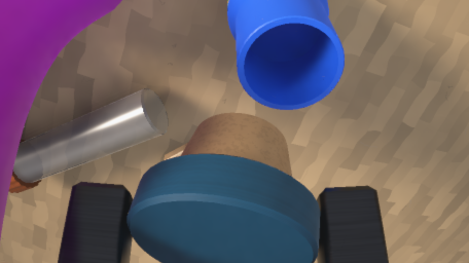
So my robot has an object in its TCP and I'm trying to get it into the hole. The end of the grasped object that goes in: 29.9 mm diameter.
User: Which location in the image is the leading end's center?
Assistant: [240, 145]
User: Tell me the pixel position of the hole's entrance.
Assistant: [291, 66]
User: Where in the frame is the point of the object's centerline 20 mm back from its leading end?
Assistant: [227, 211]
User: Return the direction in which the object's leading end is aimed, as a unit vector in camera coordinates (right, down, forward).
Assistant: [0.17, -0.60, 0.78]
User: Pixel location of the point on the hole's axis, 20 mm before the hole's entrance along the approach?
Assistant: [300, 103]
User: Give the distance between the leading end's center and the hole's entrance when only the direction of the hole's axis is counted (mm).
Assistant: 32 mm
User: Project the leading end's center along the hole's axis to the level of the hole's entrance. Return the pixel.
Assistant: [238, 79]
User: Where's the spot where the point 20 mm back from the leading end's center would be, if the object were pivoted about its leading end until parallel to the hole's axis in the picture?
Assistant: [241, 203]
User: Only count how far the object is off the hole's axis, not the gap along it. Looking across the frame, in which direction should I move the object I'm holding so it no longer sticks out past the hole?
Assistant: To the right.
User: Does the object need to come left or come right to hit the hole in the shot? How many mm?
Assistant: Right, 17 mm
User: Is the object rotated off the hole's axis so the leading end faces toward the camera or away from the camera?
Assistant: toward
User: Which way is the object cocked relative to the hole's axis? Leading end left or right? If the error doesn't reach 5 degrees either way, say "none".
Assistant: right
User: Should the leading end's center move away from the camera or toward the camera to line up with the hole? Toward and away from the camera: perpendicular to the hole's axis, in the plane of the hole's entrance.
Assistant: toward
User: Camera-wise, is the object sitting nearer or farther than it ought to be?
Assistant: farther
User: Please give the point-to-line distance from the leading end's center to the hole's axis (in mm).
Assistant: 17 mm
